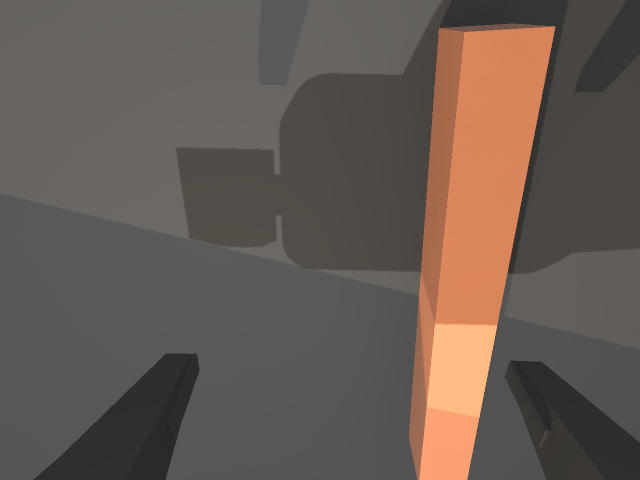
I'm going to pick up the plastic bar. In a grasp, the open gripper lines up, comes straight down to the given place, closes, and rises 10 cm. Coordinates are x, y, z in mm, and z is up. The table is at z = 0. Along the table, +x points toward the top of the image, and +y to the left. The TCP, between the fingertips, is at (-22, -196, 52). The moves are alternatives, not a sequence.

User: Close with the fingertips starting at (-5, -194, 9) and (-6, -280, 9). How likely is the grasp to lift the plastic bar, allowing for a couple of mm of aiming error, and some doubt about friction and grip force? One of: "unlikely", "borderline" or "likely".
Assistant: likely

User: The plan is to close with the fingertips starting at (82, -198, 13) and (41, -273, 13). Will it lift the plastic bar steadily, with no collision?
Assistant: No

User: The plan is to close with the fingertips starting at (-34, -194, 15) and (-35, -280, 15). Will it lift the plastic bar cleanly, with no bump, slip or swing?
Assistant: Yes.
